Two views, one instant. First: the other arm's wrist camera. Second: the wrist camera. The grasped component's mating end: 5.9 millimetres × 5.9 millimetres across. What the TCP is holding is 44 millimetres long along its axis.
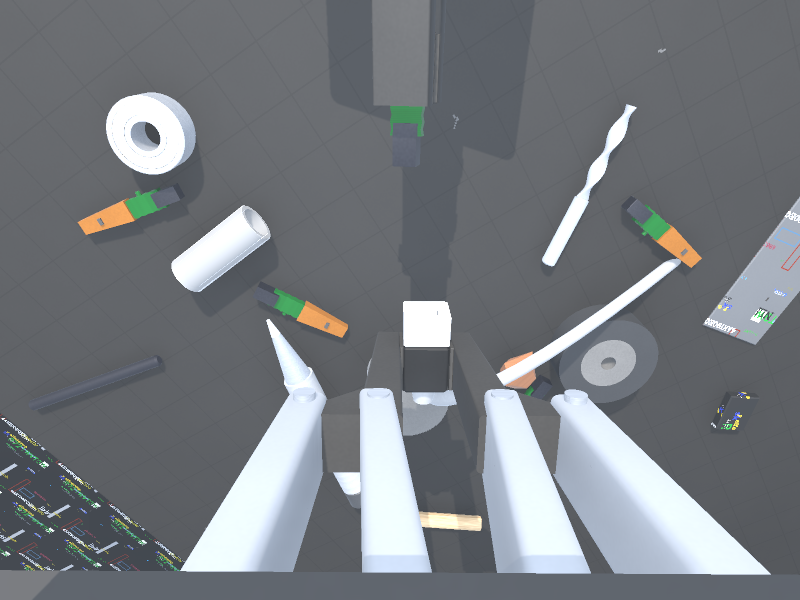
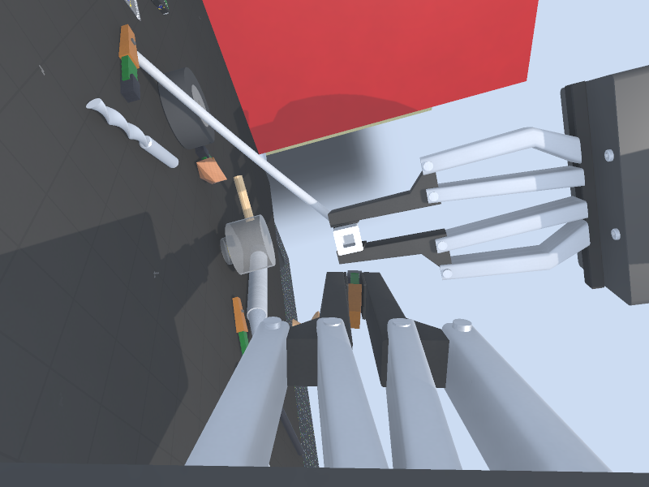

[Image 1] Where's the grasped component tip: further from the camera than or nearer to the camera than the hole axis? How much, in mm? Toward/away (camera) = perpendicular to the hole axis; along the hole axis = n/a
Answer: Nearer, 0.3 mm
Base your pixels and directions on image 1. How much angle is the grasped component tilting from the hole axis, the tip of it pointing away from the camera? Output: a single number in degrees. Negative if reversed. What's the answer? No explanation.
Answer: -2.4
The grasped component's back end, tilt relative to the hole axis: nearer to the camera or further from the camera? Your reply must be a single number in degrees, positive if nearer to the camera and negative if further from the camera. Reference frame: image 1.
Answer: -2.4
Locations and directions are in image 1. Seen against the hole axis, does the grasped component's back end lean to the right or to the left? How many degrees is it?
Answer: Right, 0.2 deg
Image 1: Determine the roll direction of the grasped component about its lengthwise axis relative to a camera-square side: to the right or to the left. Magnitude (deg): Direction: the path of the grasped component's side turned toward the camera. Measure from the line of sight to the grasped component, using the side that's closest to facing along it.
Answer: Left, 12.1 deg
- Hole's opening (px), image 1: (426, 310)
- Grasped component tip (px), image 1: (406, 165)
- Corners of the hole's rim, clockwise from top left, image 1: (415, 305), (436, 306), (438, 315), (415, 314)
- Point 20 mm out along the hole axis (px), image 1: (429, 242)
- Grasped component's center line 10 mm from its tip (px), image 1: (407, 123)
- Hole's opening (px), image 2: (348, 240)
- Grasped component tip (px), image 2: (354, 276)
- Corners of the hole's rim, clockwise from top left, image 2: (340, 236), (353, 233), (355, 245), (343, 248)
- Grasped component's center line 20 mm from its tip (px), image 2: (354, 293)
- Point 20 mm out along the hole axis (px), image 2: (349, 250)
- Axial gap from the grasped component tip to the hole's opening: 40.3 mm
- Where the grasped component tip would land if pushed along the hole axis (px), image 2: (351, 253)
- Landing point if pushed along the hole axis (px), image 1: (403, 310)
